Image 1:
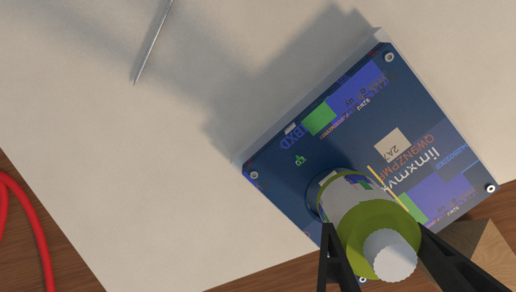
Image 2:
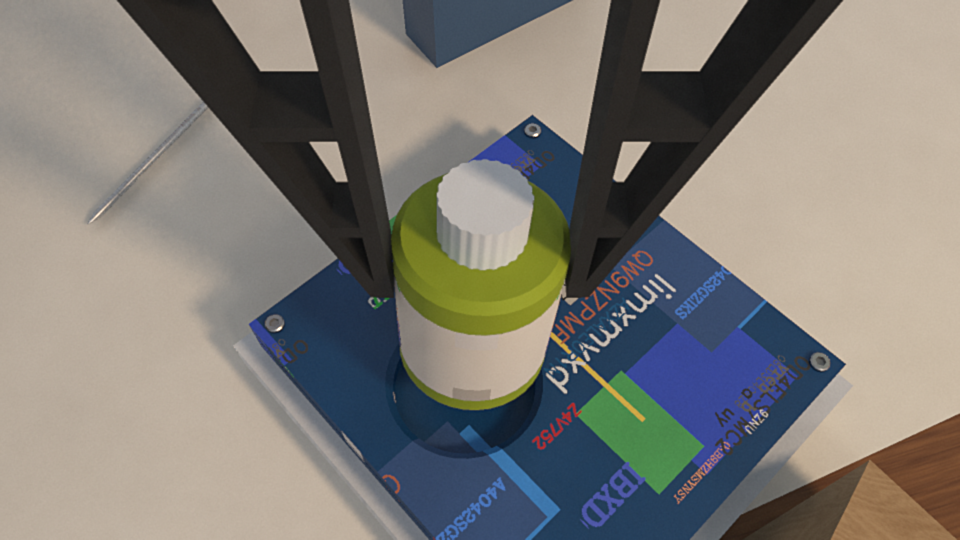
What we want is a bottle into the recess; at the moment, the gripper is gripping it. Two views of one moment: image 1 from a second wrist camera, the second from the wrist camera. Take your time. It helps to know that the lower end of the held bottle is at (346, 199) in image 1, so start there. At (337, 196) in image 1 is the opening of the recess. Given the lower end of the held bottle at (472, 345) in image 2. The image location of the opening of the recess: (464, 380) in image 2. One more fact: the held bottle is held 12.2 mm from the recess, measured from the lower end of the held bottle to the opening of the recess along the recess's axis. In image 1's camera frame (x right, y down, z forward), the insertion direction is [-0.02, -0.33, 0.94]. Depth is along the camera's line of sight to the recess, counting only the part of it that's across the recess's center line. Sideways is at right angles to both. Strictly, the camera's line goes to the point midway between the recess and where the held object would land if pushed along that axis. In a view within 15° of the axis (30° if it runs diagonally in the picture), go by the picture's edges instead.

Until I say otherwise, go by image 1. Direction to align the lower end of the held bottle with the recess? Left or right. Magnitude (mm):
left, 4.5 mm
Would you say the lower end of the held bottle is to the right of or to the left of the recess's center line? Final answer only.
right
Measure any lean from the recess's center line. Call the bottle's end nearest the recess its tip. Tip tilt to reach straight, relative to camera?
2° toward the camera.
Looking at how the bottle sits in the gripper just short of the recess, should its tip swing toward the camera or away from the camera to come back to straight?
Its tip should swing 2° toward the camera.
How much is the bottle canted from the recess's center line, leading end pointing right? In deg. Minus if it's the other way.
-4
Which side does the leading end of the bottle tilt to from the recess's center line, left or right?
left
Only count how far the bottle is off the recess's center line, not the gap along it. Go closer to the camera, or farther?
Farther.
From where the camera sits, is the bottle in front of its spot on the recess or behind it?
in front
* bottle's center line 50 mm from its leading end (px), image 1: (382, 245)
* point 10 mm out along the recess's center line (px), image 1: (341, 204)
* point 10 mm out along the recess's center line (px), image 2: (463, 366)
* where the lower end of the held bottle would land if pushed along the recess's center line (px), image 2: (472, 363)
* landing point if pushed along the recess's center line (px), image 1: (341, 189)
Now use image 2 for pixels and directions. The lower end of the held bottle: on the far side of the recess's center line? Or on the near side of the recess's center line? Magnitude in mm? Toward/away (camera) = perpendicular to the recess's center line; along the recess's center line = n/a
far side, 5.0 mm
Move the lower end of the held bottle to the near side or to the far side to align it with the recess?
near side
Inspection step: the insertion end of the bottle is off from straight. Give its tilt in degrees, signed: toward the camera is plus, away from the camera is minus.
3°
